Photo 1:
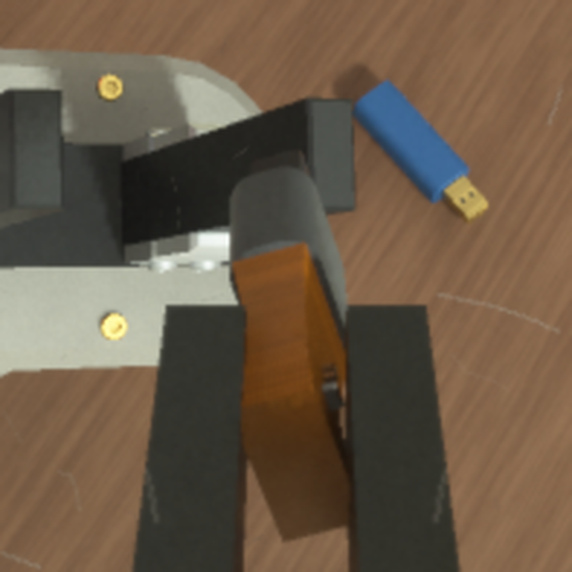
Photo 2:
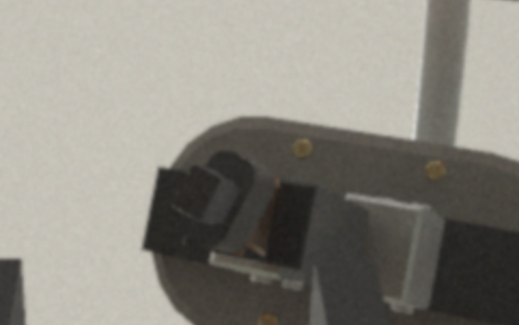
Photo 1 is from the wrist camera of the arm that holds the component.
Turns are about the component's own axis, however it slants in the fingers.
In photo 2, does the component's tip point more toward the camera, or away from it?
Toward
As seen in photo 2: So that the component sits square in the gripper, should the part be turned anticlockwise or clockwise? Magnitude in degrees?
Anticlockwise, 17 degrees
